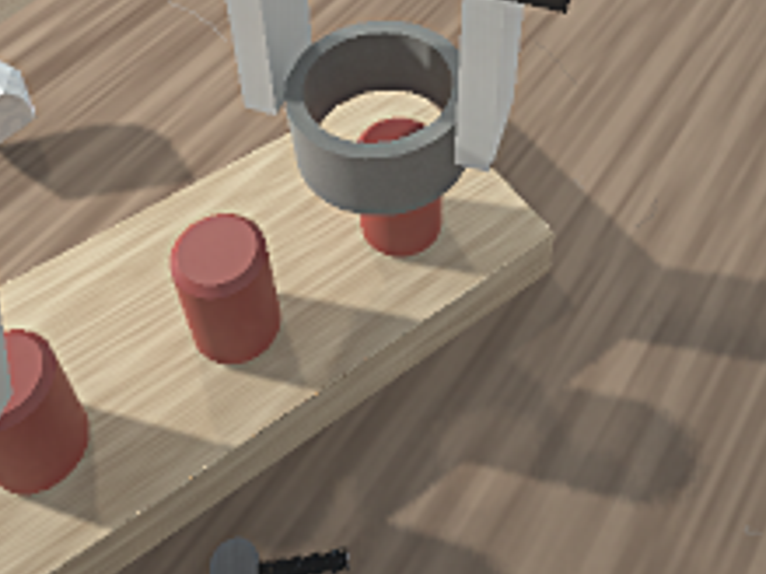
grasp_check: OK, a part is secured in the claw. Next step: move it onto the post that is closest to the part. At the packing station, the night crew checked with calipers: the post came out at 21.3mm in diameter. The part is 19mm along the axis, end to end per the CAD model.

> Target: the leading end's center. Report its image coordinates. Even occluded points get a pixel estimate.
(384, 142)
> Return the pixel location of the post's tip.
(397, 146)
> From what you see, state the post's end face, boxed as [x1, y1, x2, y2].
[361, 118, 433, 175]
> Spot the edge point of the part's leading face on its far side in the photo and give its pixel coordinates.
(381, 79)
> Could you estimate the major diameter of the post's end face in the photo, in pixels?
71 px
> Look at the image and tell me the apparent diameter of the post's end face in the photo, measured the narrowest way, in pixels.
57 px
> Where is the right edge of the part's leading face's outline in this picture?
(471, 135)
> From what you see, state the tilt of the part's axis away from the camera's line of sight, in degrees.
40°
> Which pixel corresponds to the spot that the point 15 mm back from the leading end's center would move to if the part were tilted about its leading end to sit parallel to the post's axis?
(381, 99)
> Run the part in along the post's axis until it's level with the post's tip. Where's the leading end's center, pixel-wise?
(385, 169)
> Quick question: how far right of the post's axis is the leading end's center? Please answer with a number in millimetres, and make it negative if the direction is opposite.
-3.1
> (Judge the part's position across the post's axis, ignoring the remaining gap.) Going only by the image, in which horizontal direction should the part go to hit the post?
Rightward
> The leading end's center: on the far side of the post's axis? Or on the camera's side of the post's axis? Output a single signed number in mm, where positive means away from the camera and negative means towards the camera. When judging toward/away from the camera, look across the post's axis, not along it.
-6.5
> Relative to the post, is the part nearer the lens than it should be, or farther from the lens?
Nearer
